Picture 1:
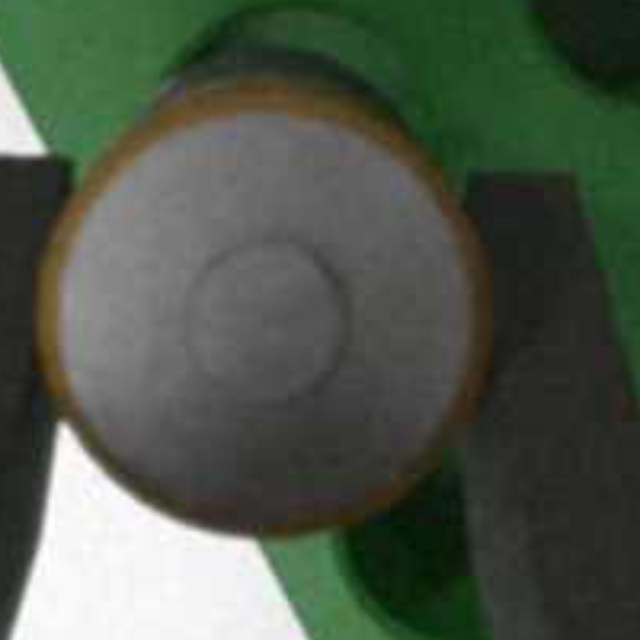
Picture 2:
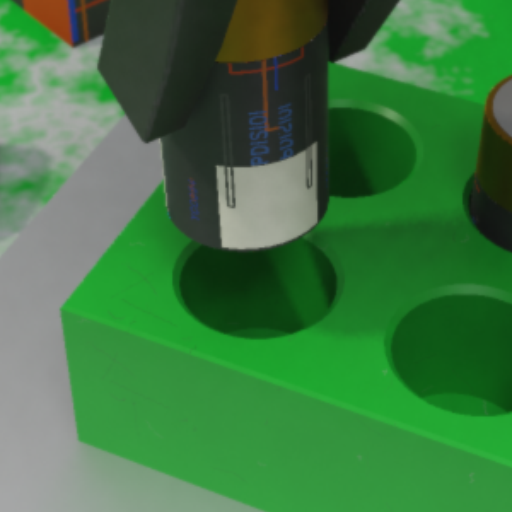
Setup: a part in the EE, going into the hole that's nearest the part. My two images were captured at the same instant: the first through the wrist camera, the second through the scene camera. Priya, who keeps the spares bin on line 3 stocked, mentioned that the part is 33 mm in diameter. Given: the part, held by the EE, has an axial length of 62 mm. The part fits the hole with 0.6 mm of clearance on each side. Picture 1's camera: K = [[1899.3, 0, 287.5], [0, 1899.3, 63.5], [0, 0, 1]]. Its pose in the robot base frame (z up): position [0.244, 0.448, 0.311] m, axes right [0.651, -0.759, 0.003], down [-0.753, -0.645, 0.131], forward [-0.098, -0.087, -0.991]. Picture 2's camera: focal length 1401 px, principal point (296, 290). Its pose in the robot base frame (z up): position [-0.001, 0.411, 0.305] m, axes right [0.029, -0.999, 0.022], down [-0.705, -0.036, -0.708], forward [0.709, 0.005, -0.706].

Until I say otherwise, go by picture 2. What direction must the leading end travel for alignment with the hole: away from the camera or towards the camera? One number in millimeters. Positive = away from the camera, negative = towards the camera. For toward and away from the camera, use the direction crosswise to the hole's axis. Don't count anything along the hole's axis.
2.2
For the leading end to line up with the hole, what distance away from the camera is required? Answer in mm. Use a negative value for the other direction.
2.2
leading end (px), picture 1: (269, 202)
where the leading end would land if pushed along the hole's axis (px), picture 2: (248, 283)
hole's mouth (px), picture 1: (297, 158)
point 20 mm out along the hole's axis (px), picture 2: (258, 206)
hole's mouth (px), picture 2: (258, 276)
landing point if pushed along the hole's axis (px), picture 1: (271, 161)
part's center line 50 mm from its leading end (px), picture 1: (266, 290)
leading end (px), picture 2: (247, 200)
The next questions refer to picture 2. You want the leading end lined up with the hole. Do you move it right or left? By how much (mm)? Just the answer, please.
right, 2.2 mm
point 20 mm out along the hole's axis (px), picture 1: (299, 192)
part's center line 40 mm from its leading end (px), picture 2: (238, 29)
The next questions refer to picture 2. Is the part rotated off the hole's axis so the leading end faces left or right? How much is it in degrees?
right, 2°
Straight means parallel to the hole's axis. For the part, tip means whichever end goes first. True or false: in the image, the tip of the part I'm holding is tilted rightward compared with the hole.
True
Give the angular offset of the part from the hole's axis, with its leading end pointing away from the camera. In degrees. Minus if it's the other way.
-3
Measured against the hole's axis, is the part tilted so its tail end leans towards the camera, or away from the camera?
away
